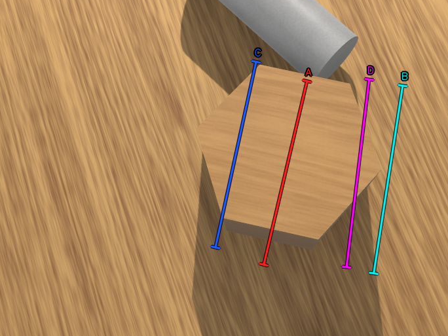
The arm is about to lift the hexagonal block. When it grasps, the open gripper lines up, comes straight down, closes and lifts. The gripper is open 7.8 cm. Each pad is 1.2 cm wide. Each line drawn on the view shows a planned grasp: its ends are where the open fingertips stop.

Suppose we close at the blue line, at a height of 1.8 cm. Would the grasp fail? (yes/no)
no
